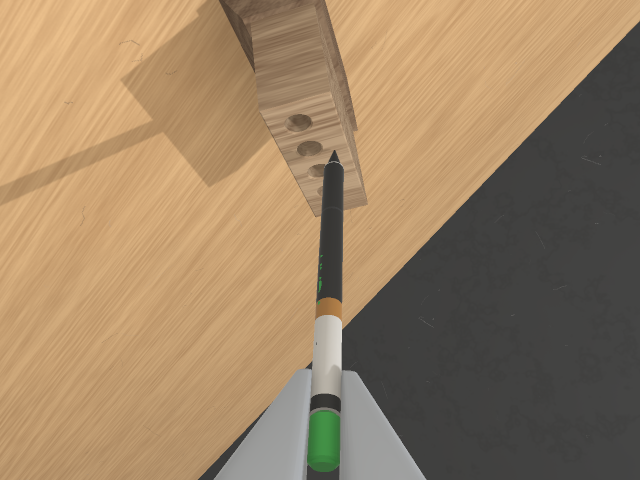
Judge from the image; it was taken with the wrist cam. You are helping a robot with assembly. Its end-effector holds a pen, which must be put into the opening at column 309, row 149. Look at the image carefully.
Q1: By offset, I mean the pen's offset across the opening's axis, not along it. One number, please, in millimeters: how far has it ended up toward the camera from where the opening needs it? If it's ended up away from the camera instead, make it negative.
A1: -1.4 mm
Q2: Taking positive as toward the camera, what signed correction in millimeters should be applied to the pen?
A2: +1.4 mm
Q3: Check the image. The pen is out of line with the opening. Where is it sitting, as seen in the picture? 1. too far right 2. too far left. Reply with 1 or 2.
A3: 1
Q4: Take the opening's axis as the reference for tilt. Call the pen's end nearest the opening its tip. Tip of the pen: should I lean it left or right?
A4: Left.
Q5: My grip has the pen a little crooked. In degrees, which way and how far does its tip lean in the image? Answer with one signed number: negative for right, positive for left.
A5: -7°
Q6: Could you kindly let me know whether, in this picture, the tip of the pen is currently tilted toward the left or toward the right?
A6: The tip is tilted toward the right.
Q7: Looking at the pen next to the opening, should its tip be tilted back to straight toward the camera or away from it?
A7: Its tip should be tilted back toward the camera.
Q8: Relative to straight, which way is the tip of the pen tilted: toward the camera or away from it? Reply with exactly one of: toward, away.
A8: away
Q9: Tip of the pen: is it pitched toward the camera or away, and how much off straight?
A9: Away, 19°
